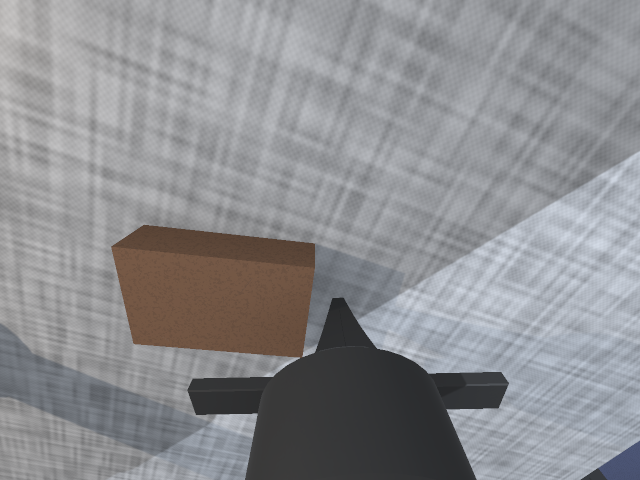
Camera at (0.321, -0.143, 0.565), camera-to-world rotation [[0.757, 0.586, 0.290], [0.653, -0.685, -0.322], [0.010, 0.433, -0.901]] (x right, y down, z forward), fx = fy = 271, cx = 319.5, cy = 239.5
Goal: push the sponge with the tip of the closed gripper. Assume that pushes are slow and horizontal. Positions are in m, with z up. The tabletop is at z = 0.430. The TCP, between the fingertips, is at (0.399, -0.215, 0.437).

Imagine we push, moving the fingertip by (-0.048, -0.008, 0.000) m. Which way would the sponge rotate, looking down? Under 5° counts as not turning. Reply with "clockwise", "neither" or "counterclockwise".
counterclockwise

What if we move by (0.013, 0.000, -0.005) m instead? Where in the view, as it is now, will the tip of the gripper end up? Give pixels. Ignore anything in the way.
(351, 310)
